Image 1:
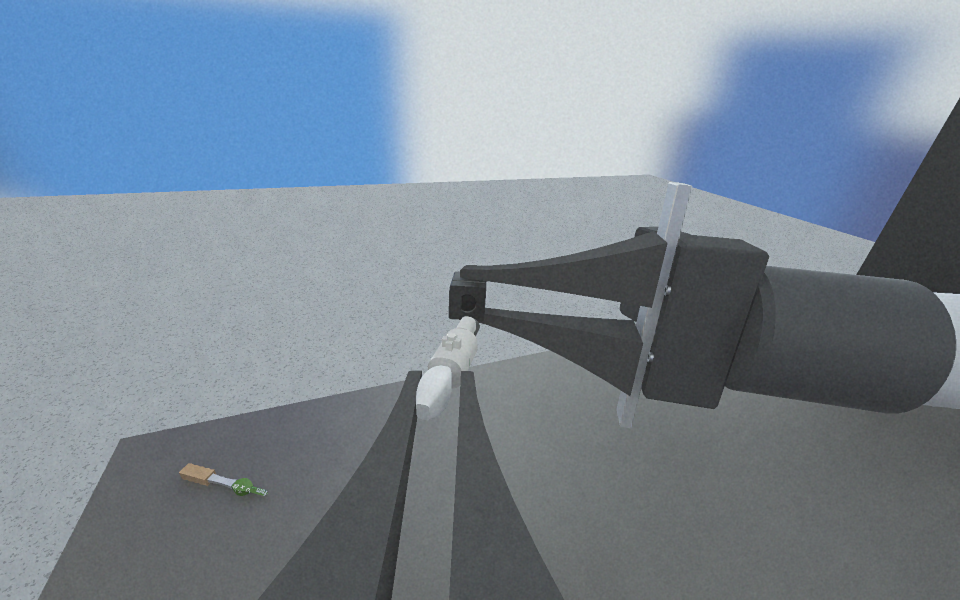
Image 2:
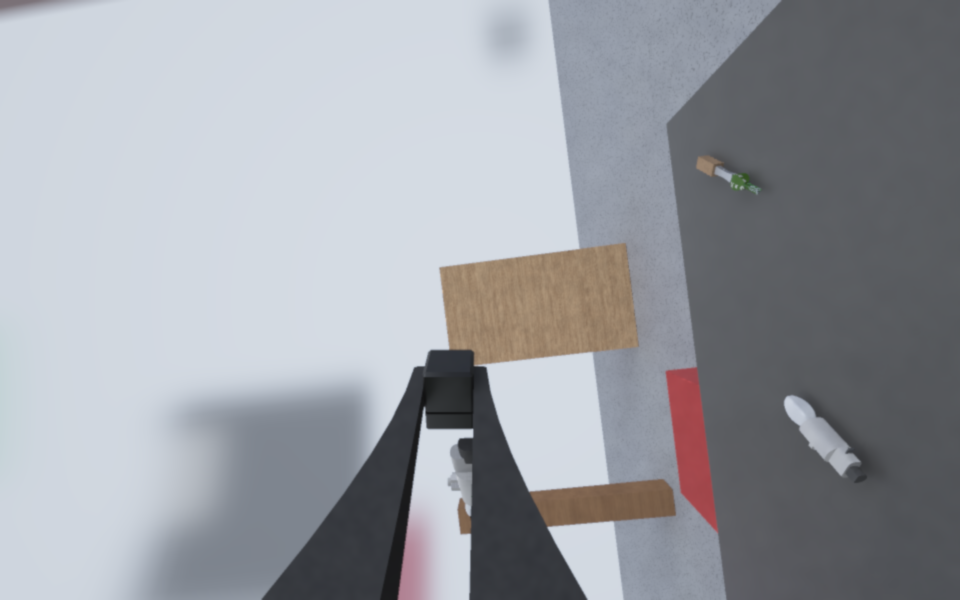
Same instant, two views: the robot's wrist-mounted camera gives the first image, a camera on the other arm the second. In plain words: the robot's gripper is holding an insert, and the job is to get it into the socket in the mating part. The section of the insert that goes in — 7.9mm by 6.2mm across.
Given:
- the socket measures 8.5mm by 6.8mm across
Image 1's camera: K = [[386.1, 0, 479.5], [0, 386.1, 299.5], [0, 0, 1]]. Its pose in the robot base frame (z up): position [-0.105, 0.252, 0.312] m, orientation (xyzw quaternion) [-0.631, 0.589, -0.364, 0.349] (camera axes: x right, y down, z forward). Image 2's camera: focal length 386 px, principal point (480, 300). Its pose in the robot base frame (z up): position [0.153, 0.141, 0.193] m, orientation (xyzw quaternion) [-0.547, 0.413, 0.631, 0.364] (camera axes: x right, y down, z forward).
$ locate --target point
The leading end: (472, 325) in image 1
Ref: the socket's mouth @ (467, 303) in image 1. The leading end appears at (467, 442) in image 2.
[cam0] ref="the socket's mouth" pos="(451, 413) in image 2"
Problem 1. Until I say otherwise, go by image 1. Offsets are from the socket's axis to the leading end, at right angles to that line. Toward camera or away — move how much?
5.7 mm toward the camera.
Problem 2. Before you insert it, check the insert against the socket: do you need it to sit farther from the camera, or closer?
Closer
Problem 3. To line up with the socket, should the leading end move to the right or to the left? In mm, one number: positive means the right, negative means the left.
-3.8
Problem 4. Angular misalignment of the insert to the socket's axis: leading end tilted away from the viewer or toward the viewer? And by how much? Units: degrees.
8° toward
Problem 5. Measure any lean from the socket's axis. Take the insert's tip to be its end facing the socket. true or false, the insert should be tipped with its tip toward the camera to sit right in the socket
false
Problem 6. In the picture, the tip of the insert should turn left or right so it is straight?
left
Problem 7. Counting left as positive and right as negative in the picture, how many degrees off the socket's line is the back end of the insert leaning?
12°
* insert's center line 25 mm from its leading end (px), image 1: (454, 355)
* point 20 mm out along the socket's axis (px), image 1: (464, 320)
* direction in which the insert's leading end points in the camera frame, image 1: [0.26, -0.44, 0.86]
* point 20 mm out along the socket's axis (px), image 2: (452, 452)
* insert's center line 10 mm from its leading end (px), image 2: (470, 456)
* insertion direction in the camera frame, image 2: [0.00, -0.92, -0.39]
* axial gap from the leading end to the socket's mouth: 11.3 mm
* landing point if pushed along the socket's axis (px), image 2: (466, 419)
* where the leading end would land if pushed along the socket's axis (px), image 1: (473, 315)
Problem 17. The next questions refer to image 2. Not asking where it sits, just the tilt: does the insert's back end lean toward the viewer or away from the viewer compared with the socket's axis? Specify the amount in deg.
13° away
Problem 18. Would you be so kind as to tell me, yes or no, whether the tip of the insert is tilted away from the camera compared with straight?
No
